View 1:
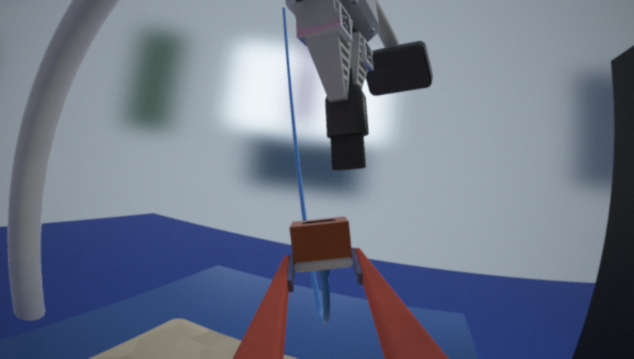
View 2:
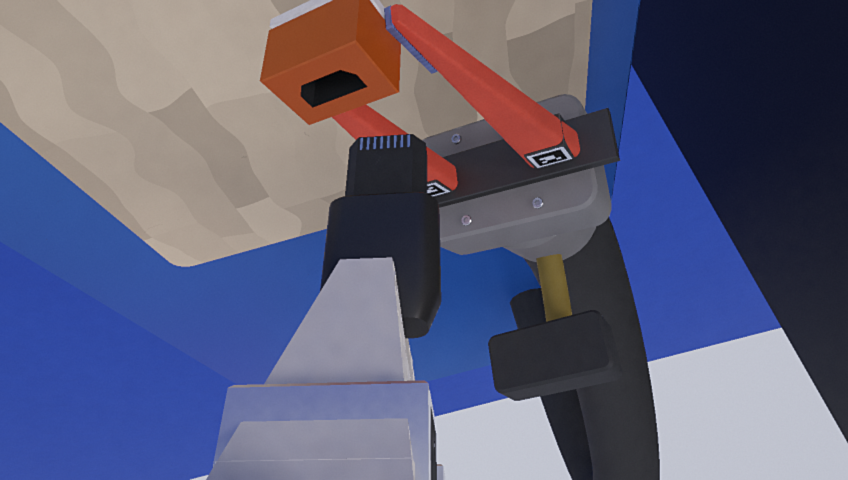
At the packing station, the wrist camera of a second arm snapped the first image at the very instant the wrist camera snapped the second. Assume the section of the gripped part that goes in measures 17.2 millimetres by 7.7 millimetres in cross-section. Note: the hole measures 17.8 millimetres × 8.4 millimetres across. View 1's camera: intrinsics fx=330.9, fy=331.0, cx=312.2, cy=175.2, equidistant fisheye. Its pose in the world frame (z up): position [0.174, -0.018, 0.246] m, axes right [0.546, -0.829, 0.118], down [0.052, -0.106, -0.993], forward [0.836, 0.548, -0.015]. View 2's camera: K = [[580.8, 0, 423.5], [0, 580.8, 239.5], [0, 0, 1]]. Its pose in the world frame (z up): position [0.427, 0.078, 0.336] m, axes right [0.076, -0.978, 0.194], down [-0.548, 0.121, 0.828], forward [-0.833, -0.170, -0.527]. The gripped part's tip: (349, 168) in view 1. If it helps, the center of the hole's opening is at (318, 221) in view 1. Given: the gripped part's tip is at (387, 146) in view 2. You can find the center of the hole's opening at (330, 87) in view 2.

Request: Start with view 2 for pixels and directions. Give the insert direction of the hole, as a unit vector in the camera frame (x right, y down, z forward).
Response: [0.01, -0.89, 0.46]
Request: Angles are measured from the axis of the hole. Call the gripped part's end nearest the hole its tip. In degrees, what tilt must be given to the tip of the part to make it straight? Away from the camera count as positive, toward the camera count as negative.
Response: -6°
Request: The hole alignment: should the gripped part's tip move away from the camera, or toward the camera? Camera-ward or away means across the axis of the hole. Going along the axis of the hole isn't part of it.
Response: Away
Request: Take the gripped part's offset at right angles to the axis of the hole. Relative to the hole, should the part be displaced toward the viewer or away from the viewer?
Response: Away from the viewer
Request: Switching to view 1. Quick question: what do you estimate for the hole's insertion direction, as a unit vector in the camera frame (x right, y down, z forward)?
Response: [0.11, 0.99, 0.00]
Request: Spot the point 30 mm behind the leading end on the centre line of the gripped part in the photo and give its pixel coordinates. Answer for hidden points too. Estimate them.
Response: (346, 113)
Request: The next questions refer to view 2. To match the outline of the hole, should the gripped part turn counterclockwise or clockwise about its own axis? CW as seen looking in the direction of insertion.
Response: Counterclockwise
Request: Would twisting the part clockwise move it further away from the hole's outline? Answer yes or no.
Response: Yes
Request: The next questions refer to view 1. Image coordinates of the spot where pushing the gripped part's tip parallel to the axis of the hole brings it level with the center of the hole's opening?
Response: (354, 217)
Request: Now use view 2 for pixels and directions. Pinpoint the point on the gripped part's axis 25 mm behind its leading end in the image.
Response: (383, 239)
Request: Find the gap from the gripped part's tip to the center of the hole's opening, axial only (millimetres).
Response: 25.6 mm
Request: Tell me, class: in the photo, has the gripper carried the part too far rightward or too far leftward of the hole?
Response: It has carried it too far rightward.
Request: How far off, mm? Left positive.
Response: -14.9 mm
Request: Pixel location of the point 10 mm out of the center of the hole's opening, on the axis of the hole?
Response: (326, 118)
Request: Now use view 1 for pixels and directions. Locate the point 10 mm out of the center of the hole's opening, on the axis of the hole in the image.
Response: (316, 202)
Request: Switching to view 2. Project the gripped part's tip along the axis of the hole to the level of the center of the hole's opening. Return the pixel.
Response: (391, 61)
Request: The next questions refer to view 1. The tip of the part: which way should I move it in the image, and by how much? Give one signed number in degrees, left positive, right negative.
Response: -3°
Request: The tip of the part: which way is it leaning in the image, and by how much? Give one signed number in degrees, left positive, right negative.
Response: 3°
